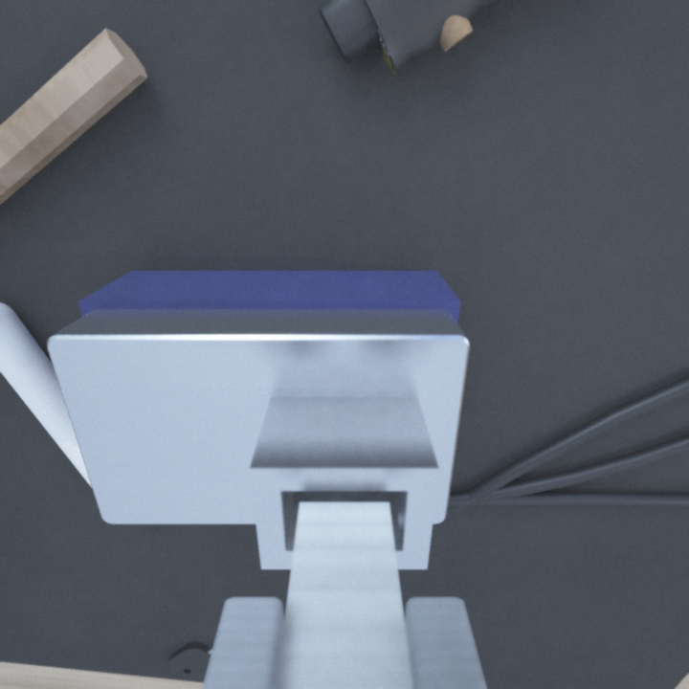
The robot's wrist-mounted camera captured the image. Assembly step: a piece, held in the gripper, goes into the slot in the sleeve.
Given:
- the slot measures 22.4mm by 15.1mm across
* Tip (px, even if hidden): (344, 515)
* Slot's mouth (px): (344, 522)
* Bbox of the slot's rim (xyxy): [280, 490, 407, 551]
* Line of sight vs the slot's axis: 47°
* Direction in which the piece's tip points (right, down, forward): [0.00, -0.41, 0.91]
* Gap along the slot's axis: 1 mm
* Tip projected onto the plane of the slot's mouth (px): (344, 509)
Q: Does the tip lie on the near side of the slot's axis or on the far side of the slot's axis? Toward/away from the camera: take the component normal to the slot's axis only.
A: Near side
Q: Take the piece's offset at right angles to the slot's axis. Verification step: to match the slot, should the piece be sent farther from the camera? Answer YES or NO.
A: YES
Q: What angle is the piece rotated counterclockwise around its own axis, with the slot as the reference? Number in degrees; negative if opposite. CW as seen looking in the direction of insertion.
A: 0
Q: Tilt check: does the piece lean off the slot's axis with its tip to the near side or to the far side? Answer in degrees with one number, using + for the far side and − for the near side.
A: 0
